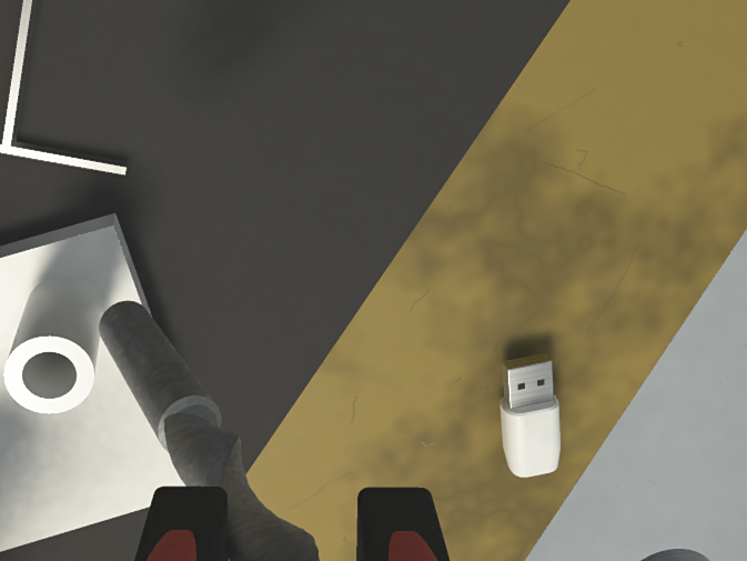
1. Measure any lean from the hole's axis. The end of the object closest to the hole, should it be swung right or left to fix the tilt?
It should be swung right.
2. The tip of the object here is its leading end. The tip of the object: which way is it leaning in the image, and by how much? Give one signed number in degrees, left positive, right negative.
14.9°
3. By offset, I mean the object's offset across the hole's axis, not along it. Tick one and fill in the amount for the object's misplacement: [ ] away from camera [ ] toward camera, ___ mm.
Toward camera, 23.6 mm
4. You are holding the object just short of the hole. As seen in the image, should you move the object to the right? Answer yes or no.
No
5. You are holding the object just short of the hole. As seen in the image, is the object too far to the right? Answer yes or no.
Yes
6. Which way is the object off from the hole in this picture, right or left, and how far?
Right, 11.9 mm
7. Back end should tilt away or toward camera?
away
